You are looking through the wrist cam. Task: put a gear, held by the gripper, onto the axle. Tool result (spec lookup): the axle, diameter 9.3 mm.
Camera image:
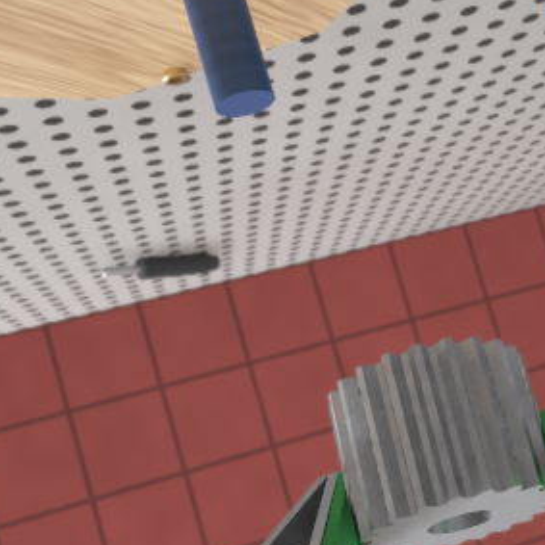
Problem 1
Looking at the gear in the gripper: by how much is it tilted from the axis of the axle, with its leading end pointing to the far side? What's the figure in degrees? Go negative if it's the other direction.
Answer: +18.0
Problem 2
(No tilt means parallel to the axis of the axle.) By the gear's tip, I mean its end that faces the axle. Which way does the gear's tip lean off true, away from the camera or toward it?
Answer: Away
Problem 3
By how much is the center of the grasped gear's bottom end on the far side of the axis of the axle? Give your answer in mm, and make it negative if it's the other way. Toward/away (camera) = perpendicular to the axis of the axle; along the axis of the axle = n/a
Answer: -2.5
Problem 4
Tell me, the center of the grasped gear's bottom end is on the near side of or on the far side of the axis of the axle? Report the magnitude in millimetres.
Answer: Near side, 2.5 mm
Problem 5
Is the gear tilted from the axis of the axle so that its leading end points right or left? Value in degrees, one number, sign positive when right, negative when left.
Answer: +3.0
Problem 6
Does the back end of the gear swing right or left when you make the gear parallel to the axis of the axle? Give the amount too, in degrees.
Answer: Right, 3.0°
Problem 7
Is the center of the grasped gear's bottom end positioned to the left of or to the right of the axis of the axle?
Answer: Right
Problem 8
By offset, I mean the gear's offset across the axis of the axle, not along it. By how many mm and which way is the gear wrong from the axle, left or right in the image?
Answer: 13.9 mm right
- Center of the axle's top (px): (245, 104)
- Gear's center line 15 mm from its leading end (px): (450, 478)
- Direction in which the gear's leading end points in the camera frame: [-0.25, -0.89, 0.38]
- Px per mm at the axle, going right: 6.6
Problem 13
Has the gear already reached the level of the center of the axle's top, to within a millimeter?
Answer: No
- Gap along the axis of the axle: 48.7 mm
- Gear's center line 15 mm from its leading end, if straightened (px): (455, 480)
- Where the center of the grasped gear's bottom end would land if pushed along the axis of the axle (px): (333, 74)
